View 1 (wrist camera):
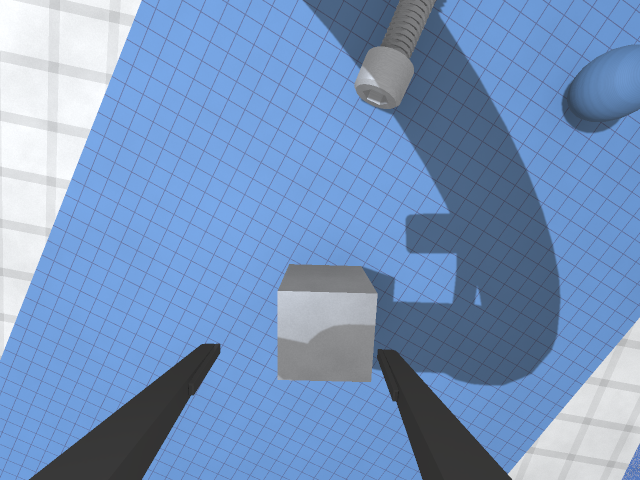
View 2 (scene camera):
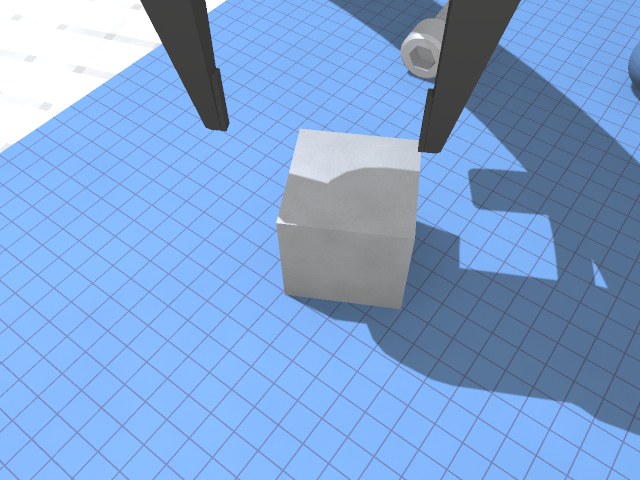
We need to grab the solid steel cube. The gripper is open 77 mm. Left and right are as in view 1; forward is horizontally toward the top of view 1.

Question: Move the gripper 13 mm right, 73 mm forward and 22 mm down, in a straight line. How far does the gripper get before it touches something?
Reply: All the way
